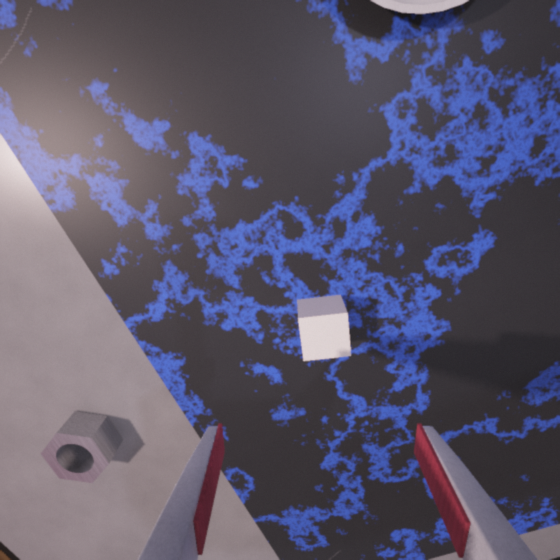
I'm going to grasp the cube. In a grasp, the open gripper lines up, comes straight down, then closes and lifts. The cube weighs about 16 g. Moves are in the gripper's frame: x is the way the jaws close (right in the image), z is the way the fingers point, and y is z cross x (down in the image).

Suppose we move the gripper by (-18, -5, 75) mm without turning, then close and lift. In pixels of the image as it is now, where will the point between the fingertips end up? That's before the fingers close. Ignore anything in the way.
(276, 330)

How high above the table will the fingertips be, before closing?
18 mm

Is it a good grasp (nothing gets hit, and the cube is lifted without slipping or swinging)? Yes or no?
No

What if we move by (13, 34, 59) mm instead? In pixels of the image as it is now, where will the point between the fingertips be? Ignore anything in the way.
(331, 406)

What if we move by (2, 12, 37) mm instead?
(315, 400)

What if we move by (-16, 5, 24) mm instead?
(277, 405)

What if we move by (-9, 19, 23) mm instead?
(294, 433)
